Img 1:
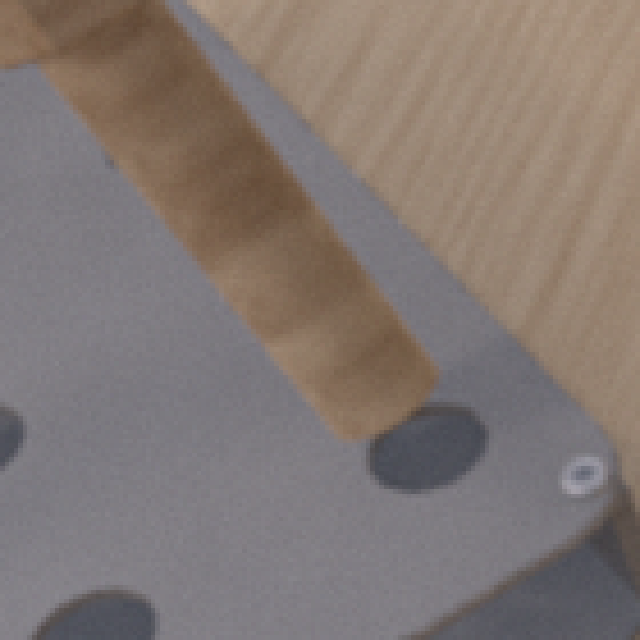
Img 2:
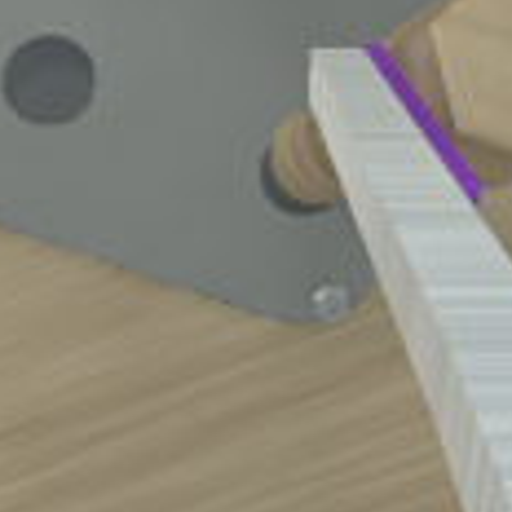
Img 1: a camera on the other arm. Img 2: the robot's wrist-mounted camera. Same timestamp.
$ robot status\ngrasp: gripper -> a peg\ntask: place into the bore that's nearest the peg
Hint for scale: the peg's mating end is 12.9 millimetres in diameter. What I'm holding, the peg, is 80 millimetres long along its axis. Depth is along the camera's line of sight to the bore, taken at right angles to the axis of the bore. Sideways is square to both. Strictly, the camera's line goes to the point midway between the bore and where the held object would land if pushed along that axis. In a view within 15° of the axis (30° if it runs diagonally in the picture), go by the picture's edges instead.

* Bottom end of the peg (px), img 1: (387, 401)
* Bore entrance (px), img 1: (427, 447)
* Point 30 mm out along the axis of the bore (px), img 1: (328, 233)
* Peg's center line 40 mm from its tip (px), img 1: (136, 77)
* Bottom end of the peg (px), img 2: (317, 156)
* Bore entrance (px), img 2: (306, 171)
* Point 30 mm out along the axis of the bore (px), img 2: (366, 244)
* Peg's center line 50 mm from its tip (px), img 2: (429, 108)
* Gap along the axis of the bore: 5.3 mm
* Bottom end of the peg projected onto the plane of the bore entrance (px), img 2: (308, 146)
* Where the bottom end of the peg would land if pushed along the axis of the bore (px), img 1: (403, 435)
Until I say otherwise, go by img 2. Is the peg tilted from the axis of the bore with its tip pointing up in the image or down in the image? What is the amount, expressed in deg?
Down, 22 degrees
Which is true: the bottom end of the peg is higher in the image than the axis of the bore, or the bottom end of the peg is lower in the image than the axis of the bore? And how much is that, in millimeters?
Higher, 3.7 mm
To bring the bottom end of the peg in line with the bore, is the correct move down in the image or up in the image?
Down
